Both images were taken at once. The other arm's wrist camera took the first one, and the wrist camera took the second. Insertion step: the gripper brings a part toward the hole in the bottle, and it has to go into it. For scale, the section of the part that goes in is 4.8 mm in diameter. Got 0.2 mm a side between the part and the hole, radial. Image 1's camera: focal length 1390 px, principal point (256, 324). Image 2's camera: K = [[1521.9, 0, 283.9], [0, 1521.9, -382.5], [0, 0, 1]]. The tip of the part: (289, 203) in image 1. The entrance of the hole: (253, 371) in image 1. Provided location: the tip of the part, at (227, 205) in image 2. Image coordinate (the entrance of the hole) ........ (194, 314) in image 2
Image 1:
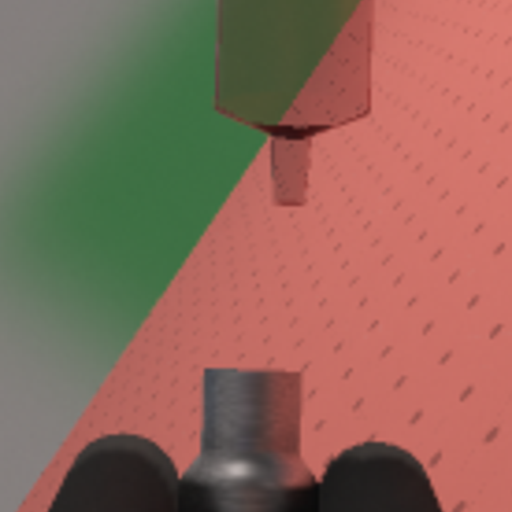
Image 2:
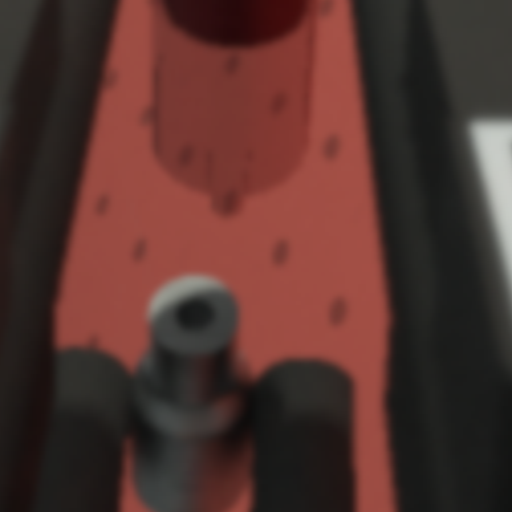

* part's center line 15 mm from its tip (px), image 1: (293, 77)
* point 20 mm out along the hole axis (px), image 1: (258, 201)
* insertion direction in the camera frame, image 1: [-0.03, 1.00, -0.06]
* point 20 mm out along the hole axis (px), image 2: (198, 198)
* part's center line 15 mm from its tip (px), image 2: (231, 111)
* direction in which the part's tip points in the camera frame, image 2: [-0.05, 0.90, 0.44]
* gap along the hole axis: 19.8 mm
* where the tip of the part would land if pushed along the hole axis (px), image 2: (222, 320)
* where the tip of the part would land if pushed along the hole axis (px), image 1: (283, 372)

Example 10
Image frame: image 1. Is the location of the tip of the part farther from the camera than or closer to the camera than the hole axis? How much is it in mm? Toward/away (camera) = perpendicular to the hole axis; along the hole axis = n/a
0.6 mm closer

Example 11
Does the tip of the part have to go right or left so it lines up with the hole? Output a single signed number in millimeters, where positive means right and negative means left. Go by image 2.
-3.5
